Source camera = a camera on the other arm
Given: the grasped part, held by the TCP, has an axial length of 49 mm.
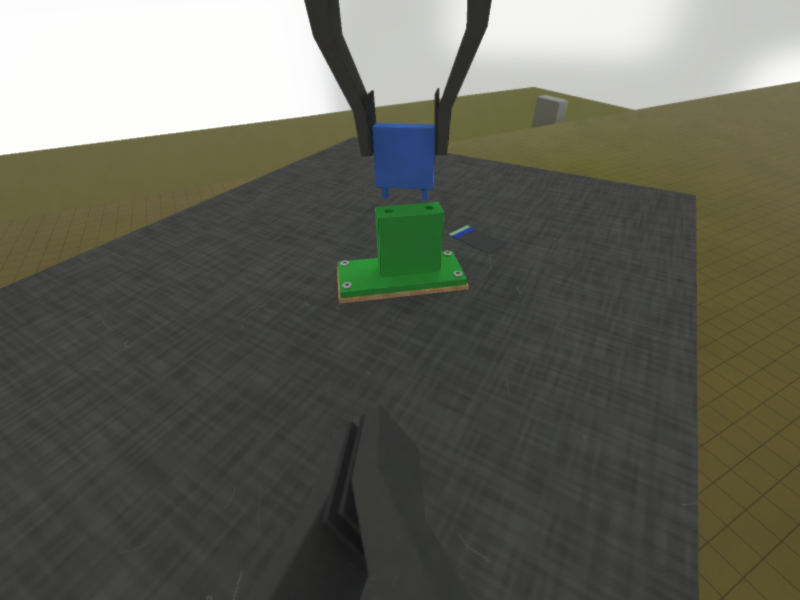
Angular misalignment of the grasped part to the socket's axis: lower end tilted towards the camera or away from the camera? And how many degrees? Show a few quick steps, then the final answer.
If it were straight, the grasped part would be seen about 66° from end-on
It's seen about 66° from end-on
Its upper end leans 66 - 66 = 0°
Answer: 0 degrees

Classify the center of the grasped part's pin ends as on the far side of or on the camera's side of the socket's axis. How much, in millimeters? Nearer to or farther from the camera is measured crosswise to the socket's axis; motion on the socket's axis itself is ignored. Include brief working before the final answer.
Lower end at (404, 198), socket at (409, 209)
Gap along the axis ≈ 1.2 mm
Pushed straight in, it lands at (404, 200)
Its miss has a component of 9.1 px away from the camera
Scale that way ≈ 0.62 px/mm
Offset = 9.1 / 0.62 = 14.7 mm
Answer: Far side, 14.7 mm

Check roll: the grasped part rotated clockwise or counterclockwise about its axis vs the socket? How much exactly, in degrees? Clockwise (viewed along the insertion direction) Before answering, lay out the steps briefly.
Across its lower end, its midline runs from (382, 197) to (427, 199)
Matched to the socket, that would run from (382, 200) to (427, 197)
So it's rolled about 18° clockwise
Answer: Clockwise, 18 degrees

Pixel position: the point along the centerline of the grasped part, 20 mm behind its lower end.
(404, 170)

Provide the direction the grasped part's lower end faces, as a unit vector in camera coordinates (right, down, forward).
[0.01, 0.78, 0.62]

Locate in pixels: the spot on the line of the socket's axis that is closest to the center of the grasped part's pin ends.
(409, 207)

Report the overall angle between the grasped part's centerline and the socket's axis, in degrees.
0 degrees
